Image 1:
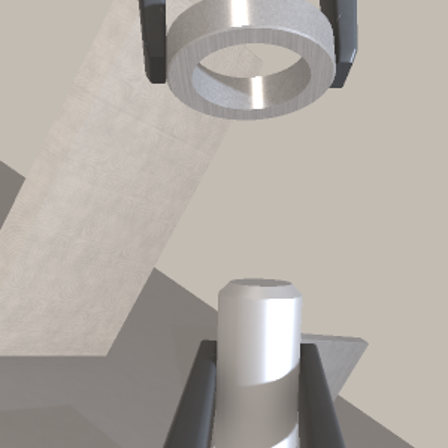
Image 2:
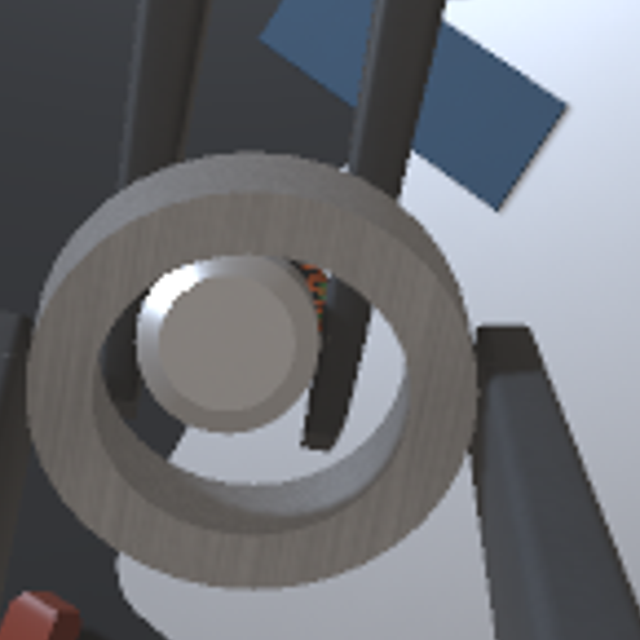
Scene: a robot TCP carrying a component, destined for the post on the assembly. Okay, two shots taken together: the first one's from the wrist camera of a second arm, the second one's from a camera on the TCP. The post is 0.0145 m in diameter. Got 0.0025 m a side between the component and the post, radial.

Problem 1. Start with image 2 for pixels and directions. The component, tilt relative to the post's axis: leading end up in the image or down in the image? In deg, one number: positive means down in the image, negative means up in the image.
-25
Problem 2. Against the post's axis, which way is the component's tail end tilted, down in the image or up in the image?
Down
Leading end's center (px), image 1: [251, 78]
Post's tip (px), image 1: [260, 282]
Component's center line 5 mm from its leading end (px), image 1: [250, 51]
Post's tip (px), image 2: [226, 343]
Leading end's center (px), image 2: [252, 352]
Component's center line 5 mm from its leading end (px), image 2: [251, 389]
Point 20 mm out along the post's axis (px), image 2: [216, 356]
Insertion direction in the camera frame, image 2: [0.04, -0.02, 1.00]
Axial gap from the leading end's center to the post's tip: 34 mm
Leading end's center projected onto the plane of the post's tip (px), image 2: [262, 331]
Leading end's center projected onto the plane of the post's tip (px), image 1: [245, 282]
